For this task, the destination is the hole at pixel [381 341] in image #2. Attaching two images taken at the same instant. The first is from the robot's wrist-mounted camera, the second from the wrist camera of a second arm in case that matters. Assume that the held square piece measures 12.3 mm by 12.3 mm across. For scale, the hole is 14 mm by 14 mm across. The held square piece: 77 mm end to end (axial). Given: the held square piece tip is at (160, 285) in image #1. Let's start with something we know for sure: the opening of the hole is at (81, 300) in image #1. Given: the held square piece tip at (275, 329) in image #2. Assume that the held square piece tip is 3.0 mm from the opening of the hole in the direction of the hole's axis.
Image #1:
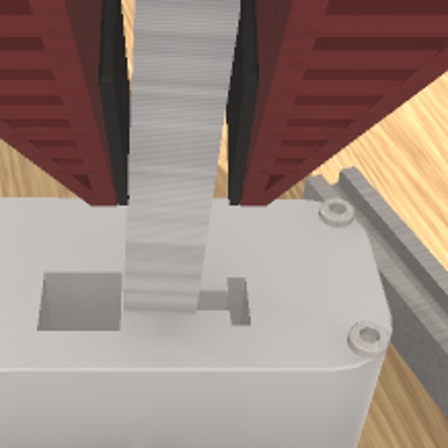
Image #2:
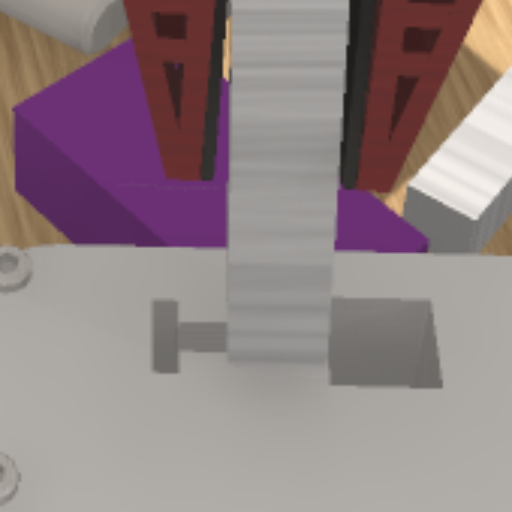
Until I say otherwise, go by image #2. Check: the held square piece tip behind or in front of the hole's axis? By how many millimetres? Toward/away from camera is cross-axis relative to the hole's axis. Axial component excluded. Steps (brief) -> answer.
Image #2: bottom at (275, 329), hole at (381, 341)
Image #1: bottom at (160, 285), hole at (81, 300)
Let g be the gap along the axis, d the offset away from image #2's camera, and s the offset to the right in image #2
s ≈ -13.3 mm
In image #2 it looks -1.2 mm out along the axis: 0.62 g + 0.79 d + 0.03 s = -1.2
In image #1 it looks 1.5 mm out along the axis: 0.68 g - 0.7 d + 0.22 s = 1.5
Solving: g = 3.0 mm, d = -3.4 mm
Answer: In front, 3.4 mm
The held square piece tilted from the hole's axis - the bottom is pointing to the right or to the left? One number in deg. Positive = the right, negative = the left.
+3
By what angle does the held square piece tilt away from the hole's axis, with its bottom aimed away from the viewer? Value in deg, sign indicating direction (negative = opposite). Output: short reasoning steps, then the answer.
If it were straight, the held square piece would be seen about 38° from end-on
It's seen about 43° from end-on
Its top leans 43 - 38 = 5° away from the viewer, so its bottom points toward the viewer
Answer: -5
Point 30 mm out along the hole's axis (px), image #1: (71, 164)
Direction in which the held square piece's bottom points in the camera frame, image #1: [-0.07, 0.68, 0.73]
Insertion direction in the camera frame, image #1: [-0.03, 0.74, 0.67]
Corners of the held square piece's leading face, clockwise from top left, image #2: (226, 292), (322, 294), (327, 367), (227, 365)
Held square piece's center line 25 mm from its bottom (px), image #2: (281, 183)
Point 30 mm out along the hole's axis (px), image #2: (410, 183)
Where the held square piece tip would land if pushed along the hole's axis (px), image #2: (274, 343)
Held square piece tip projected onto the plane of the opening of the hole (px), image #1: (159, 297)
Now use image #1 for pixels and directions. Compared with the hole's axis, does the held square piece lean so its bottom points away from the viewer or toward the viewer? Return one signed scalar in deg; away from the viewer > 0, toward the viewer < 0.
+5
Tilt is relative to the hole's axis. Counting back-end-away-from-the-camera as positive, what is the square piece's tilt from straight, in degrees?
-5 degrees
